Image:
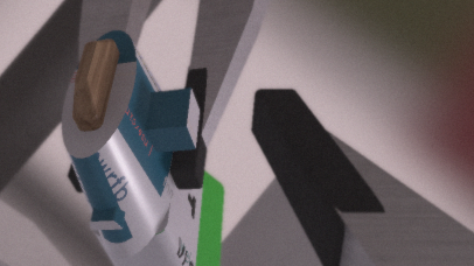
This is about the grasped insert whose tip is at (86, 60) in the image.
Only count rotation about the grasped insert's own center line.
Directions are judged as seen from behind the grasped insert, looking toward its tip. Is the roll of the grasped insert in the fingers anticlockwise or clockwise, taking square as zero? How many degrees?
clockwise, 1.9°
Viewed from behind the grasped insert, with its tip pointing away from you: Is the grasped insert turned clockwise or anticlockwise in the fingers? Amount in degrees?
clockwise, 1.9°
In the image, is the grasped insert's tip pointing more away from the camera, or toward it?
toward
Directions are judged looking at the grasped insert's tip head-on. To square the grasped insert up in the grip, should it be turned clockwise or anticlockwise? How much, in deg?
clockwise, 1.9°
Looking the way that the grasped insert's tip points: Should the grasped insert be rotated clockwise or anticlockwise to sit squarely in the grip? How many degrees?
anticlockwise, 1.9°
